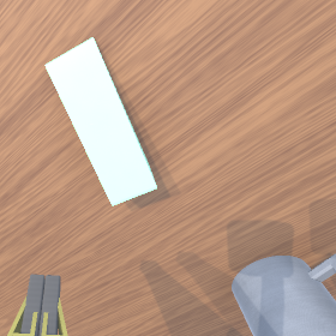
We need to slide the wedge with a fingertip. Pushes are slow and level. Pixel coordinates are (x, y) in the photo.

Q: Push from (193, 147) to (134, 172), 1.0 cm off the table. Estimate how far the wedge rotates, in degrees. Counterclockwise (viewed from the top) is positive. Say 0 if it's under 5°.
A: -20
